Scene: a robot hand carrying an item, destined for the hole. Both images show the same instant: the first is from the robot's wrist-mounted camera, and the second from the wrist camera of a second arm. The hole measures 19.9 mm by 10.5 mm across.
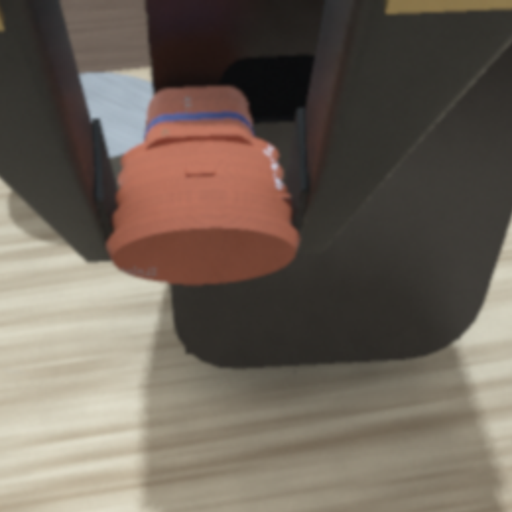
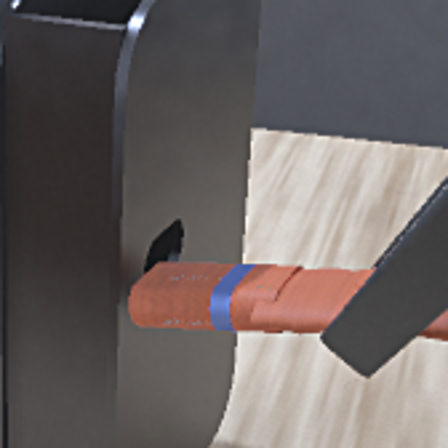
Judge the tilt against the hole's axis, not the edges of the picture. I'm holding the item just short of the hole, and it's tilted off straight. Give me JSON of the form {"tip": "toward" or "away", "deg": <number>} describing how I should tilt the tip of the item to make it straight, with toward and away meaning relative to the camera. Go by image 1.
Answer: {"tip": "toward", "deg": 11}
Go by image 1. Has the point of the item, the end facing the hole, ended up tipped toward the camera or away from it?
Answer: Away from it
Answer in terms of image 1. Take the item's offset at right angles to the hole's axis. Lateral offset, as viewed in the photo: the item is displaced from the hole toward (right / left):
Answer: Left
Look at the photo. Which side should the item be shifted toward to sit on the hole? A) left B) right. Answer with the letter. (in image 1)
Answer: B
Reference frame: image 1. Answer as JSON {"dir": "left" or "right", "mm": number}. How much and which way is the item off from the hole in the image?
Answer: {"dir": "left", "mm": 14}
